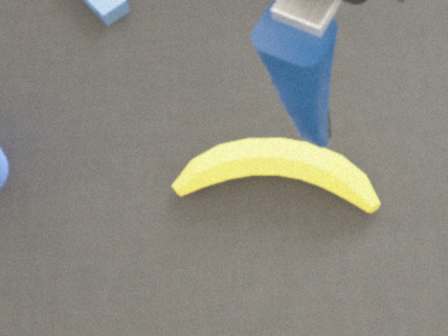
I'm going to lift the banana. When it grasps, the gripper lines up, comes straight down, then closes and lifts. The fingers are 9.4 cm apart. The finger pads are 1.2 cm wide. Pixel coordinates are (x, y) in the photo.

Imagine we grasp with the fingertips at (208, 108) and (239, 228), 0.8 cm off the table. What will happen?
It's held firmly, and lifts cleanly.
